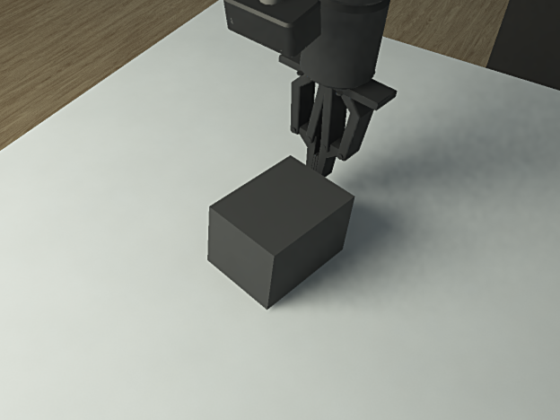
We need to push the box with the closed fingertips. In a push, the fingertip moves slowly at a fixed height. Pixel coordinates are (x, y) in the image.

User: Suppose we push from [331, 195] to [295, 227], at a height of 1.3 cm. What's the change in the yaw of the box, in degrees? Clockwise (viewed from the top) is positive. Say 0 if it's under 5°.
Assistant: 0
